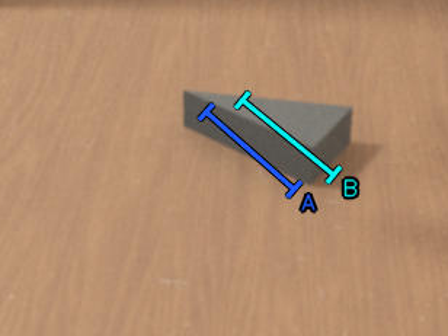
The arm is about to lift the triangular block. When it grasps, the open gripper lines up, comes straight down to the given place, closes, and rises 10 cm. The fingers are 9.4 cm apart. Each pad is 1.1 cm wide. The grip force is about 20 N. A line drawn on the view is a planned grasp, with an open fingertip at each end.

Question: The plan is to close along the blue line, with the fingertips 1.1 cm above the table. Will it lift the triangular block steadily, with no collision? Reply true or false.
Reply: false
